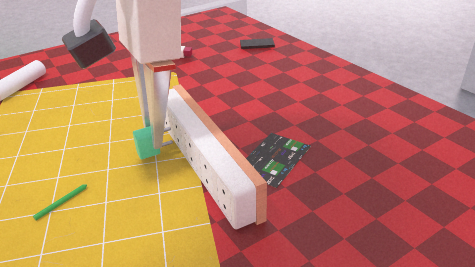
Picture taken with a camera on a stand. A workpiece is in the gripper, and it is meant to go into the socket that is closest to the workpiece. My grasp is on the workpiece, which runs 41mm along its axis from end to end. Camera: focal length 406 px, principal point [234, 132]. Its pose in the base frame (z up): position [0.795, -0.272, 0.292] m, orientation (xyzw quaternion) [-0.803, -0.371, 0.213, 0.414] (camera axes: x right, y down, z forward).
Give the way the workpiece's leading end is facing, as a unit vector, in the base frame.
[0.22, 0.98, 0.00]
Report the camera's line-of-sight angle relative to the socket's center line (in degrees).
76.8
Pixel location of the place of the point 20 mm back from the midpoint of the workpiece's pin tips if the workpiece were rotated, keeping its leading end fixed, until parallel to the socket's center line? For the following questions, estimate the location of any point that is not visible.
[154, 140]
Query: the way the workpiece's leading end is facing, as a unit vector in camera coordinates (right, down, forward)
[0.89, -0.28, 0.35]
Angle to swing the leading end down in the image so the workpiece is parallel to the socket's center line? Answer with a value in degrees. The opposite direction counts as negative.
-0.1
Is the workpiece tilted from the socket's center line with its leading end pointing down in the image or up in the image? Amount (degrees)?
0.1° down
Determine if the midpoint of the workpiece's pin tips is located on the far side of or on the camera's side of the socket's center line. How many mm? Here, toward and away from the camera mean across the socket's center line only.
Hard to tell from this view: somewhere between 17.0 mm to the camera's side and 5.0 mm to the far side. I'd look again from closer, or from another side.
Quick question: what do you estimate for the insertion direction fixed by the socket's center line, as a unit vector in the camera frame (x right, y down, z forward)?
[0.89, -0.28, 0.36]
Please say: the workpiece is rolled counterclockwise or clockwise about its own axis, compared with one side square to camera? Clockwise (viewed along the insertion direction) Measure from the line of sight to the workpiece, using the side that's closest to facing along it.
clockwise
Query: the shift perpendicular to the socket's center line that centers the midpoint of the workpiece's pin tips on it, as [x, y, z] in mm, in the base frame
[0.0, 0.0, 0.0]
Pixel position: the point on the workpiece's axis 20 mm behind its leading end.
[154, 140]
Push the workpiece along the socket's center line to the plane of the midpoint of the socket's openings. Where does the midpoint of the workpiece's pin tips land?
[177, 133]
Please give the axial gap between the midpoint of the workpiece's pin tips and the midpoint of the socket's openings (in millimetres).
7.3
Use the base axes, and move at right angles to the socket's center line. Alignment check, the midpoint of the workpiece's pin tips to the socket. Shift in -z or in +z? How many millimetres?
0.0 mm
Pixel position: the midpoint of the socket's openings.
[177, 133]
